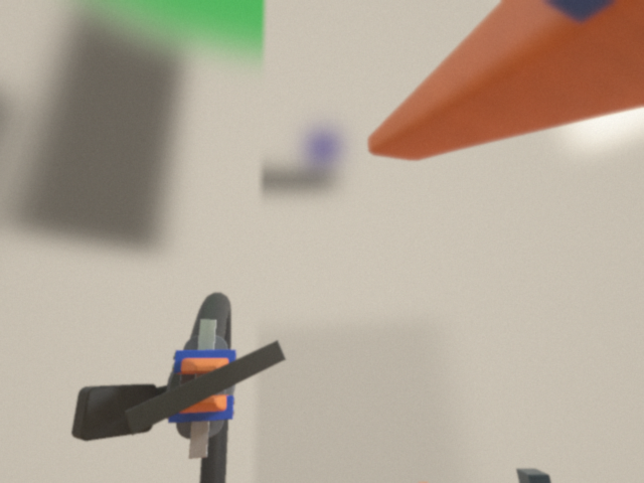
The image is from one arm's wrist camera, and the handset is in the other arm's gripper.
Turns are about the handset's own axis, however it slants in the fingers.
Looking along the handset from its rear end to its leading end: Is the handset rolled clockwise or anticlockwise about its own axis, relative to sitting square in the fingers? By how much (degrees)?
24 degrees clockwise
